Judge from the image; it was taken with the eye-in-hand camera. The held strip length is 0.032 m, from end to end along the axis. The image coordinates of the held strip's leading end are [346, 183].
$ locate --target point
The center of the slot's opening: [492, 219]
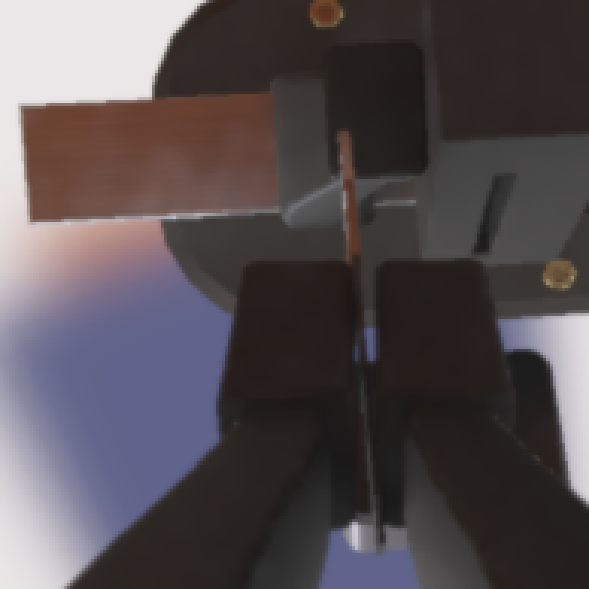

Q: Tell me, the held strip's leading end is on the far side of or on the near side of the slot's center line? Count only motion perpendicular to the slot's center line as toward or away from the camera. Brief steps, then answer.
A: Leading end at [346, 183], slot at [492, 219]
Gap along the axis ≈ 0.2 mm
Pushed straight in, it lands at [346, 181]
Its miss has a component of 49.4 px to the near side
Scale that way ≈ 3.68 px/mm
Offset = 49.4 / 3.68 = 13.4 mm
=> near side

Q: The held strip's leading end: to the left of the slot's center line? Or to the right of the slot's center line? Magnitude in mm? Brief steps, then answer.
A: Leading end at [346, 183], slot at [492, 219]
Gap along the axis ≈ 0.2 mm
Pushed straight in, it lands at [346, 181]
Its miss has a component of 142.0 px left
Scale that way ≈ 10.66 px/mm
Offset = 142.0 / 10.66 = 13.3 mm
=> 13.3 mm left

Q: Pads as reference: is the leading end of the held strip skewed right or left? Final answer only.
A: left

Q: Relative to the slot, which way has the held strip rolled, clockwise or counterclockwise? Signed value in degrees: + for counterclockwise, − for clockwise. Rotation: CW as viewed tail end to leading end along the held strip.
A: 0

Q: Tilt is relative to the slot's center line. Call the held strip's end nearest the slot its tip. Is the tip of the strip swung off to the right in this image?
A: No.

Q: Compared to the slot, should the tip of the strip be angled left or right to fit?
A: Right.

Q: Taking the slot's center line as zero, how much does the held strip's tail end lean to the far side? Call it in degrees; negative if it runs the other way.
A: 0
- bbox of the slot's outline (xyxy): [471, 174, 518, 256]
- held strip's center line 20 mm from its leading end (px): [367, 408]
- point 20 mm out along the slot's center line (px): [513, 418]
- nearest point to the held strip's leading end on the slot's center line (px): [493, 221]
